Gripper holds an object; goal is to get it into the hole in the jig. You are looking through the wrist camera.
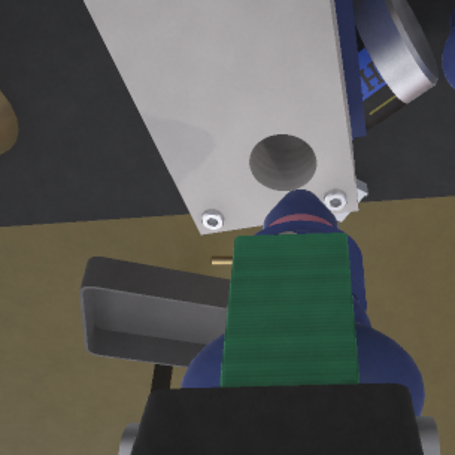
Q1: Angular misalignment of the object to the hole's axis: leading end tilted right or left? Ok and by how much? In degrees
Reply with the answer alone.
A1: 0°

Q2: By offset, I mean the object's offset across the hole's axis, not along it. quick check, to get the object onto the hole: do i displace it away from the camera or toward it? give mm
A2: away from the camera, 11.7 mm

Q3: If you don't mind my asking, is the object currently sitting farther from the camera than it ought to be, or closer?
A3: closer
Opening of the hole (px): (283, 164)
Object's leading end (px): (300, 203)
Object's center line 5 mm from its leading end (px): (300, 222)
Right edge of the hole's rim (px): (316, 164)
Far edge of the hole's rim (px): (283, 191)
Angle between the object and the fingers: 0°
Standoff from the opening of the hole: 0.0267 m
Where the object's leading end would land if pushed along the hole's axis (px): (299, 120)
